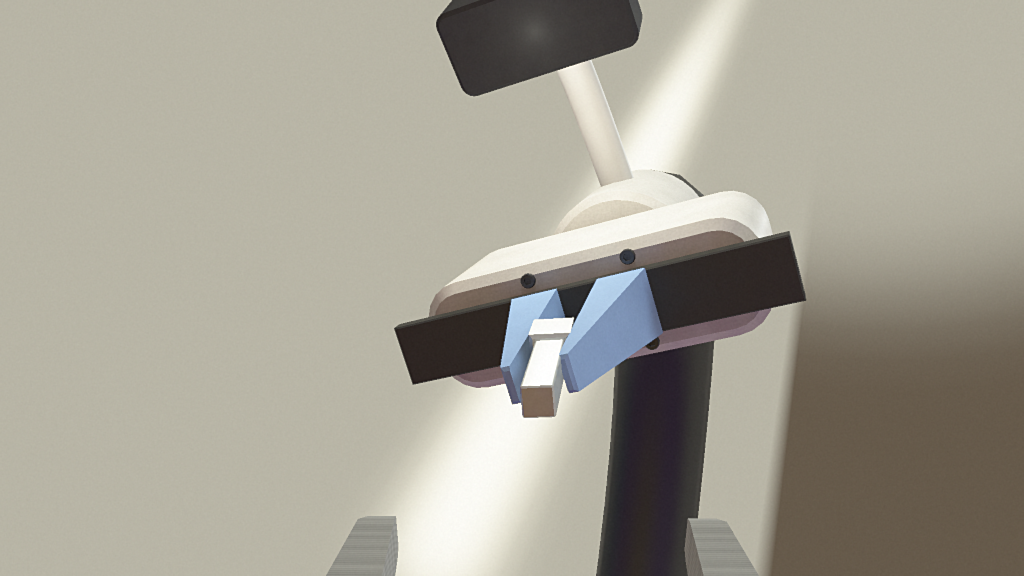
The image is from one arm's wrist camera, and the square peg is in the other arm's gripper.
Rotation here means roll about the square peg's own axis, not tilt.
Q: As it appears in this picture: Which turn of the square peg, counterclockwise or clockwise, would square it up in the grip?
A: Counterclockwise
